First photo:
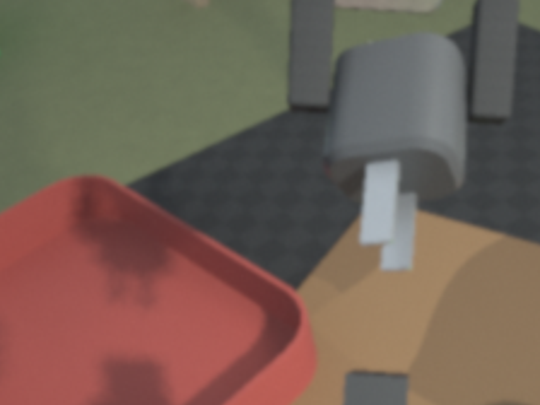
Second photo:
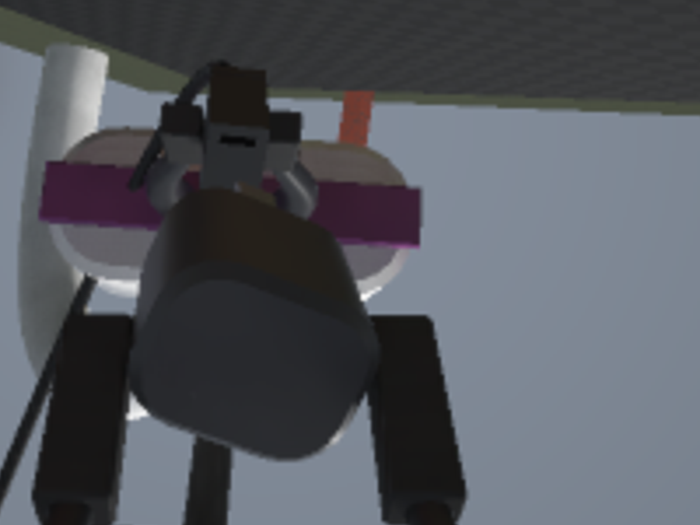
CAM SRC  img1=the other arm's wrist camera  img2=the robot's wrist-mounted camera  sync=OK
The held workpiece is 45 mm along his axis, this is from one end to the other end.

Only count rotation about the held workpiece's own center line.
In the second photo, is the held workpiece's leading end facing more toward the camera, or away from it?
away

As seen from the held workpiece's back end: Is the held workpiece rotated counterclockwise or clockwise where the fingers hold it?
clockwise
